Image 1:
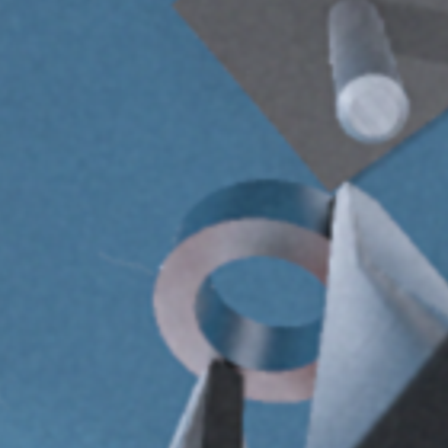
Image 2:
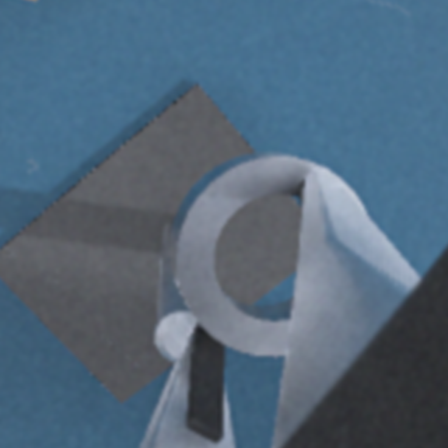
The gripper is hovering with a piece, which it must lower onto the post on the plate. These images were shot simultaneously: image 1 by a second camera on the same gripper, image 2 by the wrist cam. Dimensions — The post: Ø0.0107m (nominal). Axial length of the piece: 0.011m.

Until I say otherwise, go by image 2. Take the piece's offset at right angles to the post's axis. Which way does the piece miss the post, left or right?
right

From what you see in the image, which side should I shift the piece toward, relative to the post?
The left

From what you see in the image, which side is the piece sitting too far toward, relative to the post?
The right

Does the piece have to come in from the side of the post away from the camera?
No

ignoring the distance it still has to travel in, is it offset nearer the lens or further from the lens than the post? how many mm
nearer the lens, 20.5 mm

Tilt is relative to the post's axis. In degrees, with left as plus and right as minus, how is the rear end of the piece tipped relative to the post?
-8°

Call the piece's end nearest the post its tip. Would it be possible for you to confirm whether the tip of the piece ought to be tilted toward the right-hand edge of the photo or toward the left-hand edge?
It ought to be tilted toward the right-hand edge.

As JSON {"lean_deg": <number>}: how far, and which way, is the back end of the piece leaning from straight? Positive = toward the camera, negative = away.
{"lean_deg": 9}
